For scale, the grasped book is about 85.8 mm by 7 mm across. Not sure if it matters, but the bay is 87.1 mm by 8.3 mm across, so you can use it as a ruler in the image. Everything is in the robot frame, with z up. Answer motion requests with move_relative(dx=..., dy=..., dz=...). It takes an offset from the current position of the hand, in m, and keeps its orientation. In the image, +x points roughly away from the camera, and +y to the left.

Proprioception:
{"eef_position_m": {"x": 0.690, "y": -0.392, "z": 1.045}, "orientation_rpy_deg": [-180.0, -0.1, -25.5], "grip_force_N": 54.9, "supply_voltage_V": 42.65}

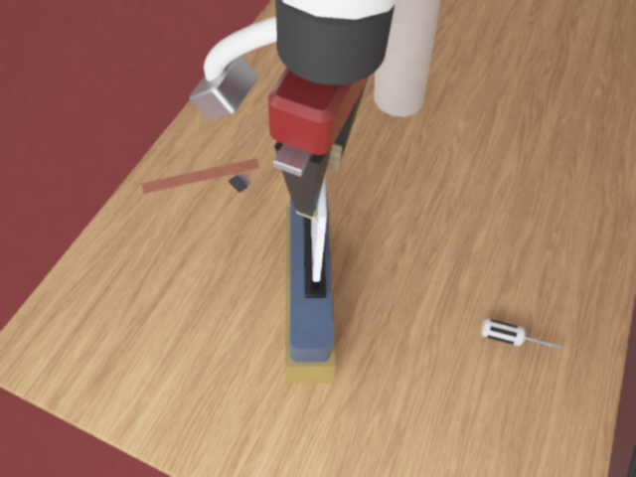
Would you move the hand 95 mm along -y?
move_relative(dx=0.000, dy=-0.095, dz=0.000)

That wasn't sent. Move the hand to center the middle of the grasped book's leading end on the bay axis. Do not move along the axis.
move_relative(dx=0.000, dy=0.000, dz=0.000)
